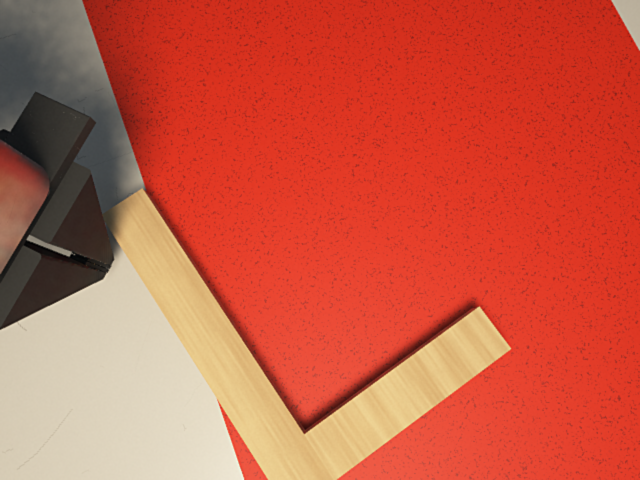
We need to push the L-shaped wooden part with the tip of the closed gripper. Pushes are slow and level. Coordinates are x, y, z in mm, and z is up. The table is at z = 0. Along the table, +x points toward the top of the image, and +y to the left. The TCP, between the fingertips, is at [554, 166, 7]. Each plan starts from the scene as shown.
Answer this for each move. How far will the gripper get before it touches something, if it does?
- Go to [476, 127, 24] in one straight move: All the way
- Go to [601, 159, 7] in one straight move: About 7 mm
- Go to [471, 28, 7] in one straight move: About 13 mm
